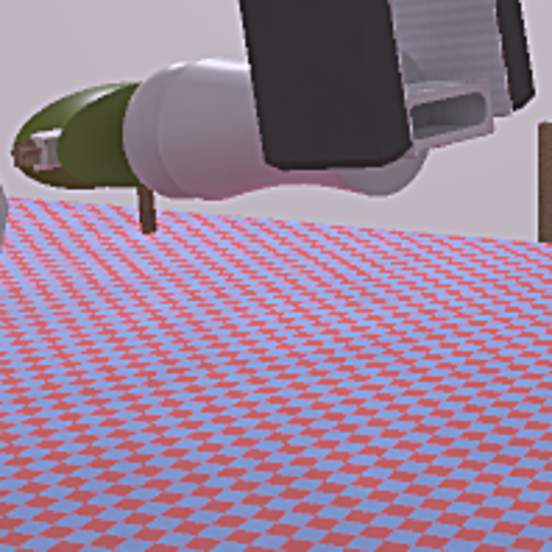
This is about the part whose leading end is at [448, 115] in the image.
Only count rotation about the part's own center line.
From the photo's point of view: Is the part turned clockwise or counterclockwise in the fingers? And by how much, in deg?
Clockwise, 5°
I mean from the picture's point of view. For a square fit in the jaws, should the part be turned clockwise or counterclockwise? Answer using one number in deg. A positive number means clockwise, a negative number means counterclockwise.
-5
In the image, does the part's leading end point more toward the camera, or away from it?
Toward
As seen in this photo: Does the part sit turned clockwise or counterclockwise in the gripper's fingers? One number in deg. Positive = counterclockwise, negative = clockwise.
-5
